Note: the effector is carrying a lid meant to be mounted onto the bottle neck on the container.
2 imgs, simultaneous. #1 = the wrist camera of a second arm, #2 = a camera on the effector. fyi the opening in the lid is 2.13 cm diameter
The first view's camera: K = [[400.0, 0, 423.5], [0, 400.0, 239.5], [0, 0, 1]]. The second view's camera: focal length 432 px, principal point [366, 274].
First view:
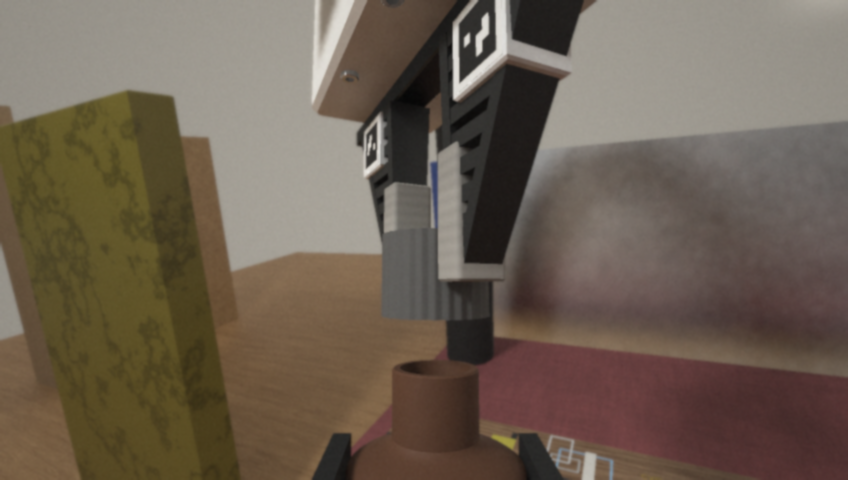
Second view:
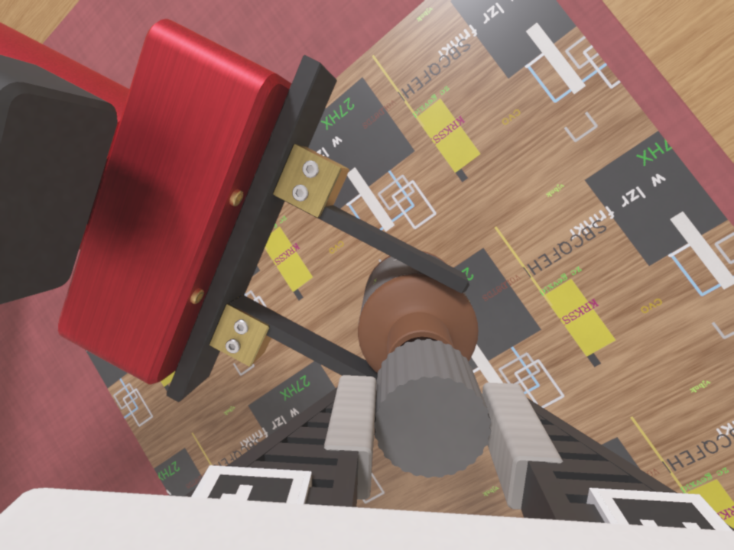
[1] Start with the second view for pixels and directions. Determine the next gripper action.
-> It's lined up and straight, so push it straight on.
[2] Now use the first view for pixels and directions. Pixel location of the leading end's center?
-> [435, 315]
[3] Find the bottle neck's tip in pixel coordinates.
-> [435, 367]
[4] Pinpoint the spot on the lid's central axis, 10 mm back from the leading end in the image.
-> [435, 273]
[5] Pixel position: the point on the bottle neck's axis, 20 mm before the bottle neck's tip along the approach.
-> [435, 281]
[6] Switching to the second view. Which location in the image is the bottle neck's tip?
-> [422, 363]
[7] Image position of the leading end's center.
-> [425, 384]
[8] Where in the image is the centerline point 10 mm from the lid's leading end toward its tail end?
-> [428, 405]
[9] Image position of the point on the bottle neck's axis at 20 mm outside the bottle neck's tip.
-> [427, 400]
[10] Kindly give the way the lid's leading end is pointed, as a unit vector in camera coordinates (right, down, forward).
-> [0.05, -0.26, 0.96]
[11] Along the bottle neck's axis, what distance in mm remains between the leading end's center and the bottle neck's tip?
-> 12 mm
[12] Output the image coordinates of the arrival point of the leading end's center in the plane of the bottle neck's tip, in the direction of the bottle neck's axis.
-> [422, 363]
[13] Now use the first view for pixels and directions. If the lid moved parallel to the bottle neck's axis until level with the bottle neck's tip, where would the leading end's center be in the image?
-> [435, 367]
